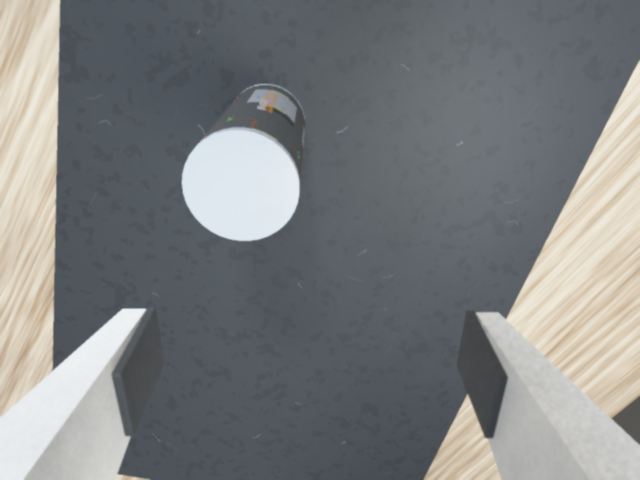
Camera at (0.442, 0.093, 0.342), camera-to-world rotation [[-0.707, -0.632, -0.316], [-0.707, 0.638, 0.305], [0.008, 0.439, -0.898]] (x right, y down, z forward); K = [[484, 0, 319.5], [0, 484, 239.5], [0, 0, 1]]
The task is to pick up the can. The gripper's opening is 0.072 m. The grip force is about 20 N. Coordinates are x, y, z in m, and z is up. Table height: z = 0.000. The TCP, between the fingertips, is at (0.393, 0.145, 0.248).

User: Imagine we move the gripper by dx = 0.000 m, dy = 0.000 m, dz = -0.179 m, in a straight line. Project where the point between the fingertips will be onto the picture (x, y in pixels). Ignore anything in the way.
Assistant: (313, 143)

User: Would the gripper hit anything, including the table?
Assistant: Yes

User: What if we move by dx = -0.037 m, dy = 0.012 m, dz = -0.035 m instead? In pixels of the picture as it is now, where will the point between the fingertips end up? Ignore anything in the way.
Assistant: (366, 355)

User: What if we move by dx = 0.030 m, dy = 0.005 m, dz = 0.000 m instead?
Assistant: (201, 272)
